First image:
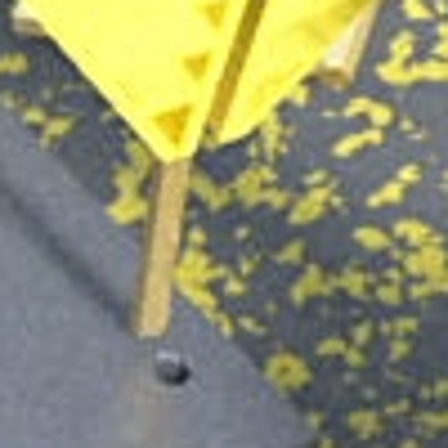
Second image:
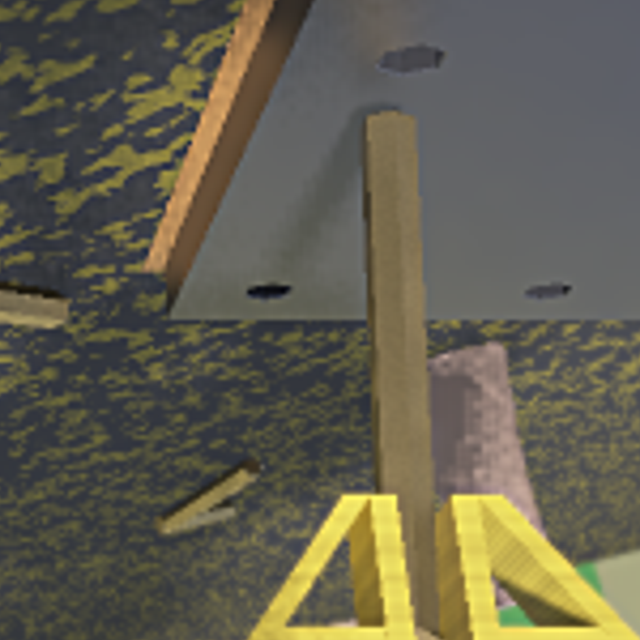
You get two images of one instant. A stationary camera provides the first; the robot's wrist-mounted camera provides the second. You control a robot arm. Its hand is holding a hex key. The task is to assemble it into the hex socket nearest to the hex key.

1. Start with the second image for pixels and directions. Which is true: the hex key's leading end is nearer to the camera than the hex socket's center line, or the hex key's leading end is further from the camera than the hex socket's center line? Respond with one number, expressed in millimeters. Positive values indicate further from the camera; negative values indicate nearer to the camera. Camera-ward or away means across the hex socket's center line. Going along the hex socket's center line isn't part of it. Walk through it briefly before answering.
The second image: tip at [387, 119], hex socket at [411, 61]
The first image: tip at [147, 326], hex socket at [170, 370]
Let g be the gap along the axis, d the offset away from the second image's camera, and s the offset to the right in the second image
s ≈ -1.9 mm
In the second image it looks 3.9 mm out along the axis: 0.91 g + 0.42 d = 3.9
In the first image it looks -3.1 mm across the axis (right is positive): -0.83 d - 0.56 s = -3.1
Solving: g = 2.0 mm, d = 5.0 mm
Answer: 5.0
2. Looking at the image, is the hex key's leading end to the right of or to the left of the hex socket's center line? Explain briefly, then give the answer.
Tip at [387, 119], hex socket at [411, 61]
Gap along the axis ≈ 1.9 mm
Pushed straight in, it lands at [385, 94]
Its miss has a component of 28.3 px to the left
Scale that way ≈ 14.86 px/mm
Offset = 28.3 / 14.86 = 1.9 mm
Answer: left
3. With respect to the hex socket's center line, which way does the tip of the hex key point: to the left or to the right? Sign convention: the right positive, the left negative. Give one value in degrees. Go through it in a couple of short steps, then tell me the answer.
Tip at [387, 119]
30 mm back along its center line: [405, 533]
If it were straight, that would be at [417, 533]
The difference has a component of 11.4 px to the left
At about 15.46 px/mm, that's 11.4 / 15.46 = 0.7 mm
Its back end leans asin(0.7 / 30) = 1° that way, so its tip points to the right
Answer: 1
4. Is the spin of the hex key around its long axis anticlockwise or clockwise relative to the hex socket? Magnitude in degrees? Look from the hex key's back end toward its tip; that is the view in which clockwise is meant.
Can't tell exactly from this view: probably between 5° clockwise and 26° anticlockwise. I'd look again from closer, or from another side.
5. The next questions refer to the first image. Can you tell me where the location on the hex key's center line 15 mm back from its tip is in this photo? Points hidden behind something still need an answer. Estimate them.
[163, 218]
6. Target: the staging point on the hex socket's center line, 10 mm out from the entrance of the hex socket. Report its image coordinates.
[179, 300]
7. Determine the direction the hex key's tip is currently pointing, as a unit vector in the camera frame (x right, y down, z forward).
[-0.19, 0.70, 0.69]
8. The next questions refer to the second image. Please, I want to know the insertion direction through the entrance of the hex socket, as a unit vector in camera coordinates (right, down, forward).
[0.00, -0.97, 0.25]
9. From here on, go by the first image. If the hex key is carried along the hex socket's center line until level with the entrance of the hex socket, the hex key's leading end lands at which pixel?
[145, 340]
